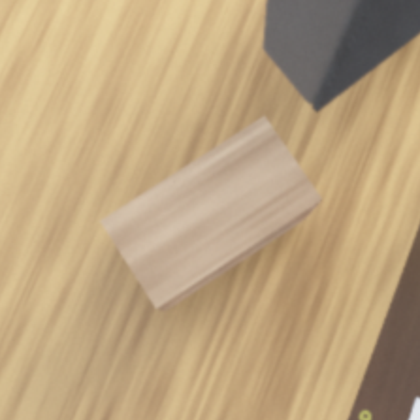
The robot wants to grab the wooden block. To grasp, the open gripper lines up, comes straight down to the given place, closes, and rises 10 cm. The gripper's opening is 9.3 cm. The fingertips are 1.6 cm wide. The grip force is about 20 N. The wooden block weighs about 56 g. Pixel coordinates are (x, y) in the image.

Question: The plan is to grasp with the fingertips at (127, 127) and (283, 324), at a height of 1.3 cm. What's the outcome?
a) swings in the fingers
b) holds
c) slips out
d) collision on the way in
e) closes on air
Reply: b
